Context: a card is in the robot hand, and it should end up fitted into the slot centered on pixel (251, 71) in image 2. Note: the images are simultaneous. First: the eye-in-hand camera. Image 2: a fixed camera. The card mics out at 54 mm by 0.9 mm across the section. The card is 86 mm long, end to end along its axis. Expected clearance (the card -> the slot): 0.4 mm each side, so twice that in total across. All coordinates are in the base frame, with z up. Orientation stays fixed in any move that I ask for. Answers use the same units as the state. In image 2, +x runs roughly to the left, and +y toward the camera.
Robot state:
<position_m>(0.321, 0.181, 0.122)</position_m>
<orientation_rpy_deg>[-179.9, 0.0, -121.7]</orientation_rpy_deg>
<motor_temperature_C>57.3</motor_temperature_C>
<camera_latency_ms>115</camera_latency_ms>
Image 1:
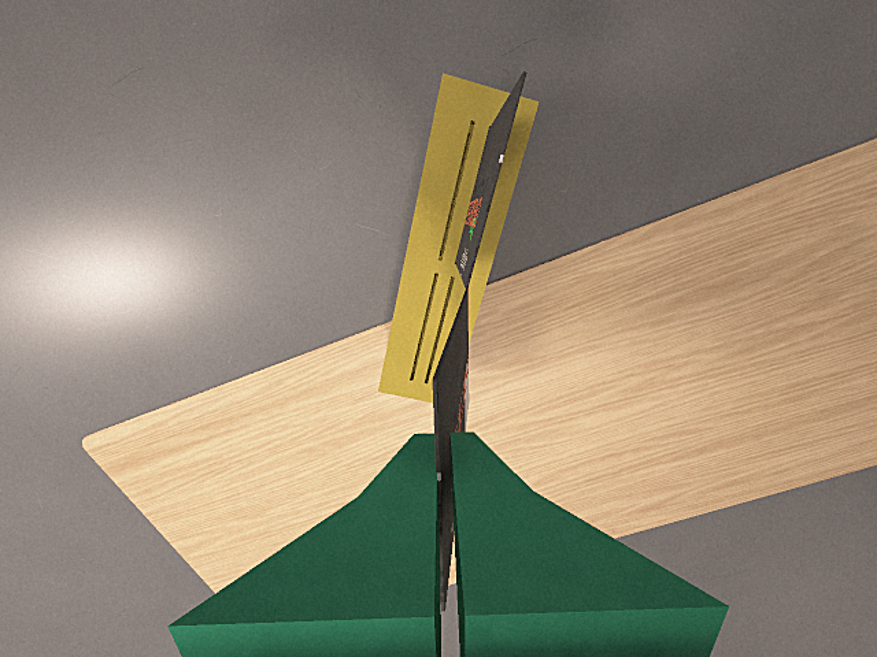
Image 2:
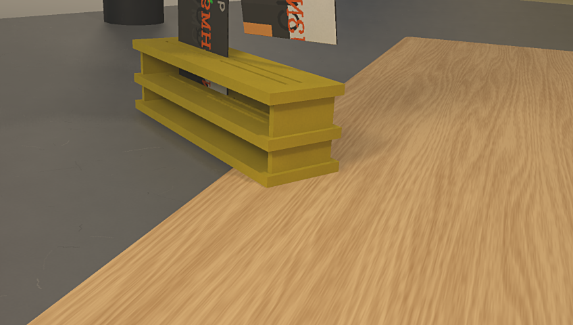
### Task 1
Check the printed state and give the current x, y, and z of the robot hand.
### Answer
(0.321, 0.181, 0.122)
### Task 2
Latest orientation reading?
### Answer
[-179.9, 0.0, -121.7]
